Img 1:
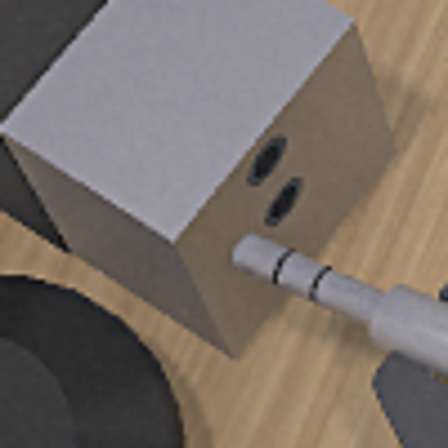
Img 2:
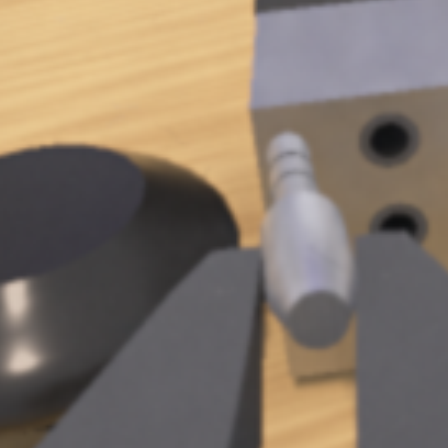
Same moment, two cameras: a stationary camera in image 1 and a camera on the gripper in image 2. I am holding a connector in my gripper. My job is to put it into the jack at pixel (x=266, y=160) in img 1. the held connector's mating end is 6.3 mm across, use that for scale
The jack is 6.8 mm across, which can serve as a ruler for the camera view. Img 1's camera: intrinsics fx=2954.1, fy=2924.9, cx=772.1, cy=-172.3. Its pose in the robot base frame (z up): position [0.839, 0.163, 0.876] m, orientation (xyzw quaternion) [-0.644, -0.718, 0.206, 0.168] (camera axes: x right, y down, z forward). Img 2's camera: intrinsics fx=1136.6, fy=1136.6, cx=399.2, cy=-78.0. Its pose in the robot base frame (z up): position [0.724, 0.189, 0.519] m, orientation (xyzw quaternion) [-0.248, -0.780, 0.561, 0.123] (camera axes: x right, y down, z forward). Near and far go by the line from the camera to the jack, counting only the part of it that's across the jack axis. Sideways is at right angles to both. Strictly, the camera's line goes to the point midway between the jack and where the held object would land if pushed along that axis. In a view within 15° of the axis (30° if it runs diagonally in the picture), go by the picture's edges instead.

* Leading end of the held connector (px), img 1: (241, 249)
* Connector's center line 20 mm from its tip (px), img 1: (339, 292)
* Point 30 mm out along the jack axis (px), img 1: (409, 249)
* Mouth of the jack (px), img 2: (389, 140)
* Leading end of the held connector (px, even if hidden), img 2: (287, 151)
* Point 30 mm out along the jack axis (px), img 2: (406, 249)
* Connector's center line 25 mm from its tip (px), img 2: (299, 216)
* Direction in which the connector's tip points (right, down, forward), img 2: [-0.16, -0.15, 0.97]
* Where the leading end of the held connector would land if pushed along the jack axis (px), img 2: (287, 123)
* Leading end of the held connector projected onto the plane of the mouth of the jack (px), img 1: (199, 222)

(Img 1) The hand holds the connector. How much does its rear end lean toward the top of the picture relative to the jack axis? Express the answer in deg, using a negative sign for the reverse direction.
8

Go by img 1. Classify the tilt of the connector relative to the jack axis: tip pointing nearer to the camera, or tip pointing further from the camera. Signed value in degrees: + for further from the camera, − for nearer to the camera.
8

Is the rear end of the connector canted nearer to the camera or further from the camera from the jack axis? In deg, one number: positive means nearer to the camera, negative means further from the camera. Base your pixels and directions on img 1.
8

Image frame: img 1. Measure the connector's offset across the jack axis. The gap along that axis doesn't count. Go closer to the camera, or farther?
Farther.

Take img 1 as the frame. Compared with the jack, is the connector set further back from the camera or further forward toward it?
Further forward

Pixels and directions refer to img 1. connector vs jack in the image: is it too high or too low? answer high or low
low
